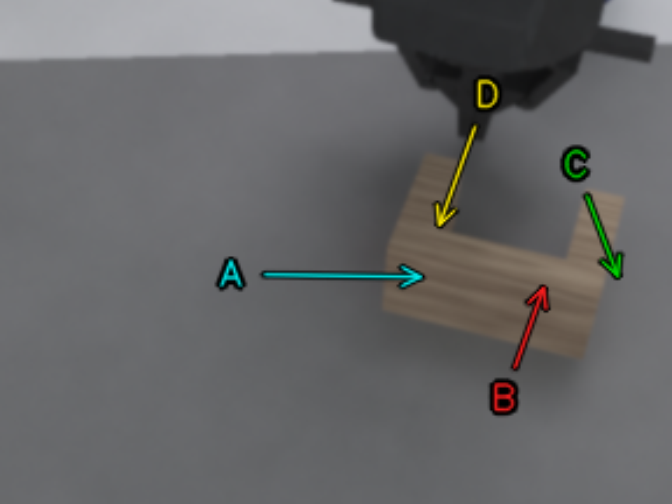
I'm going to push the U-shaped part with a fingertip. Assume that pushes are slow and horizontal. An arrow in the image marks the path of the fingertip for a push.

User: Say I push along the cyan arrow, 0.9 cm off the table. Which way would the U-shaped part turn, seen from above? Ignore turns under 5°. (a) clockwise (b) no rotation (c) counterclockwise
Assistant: b
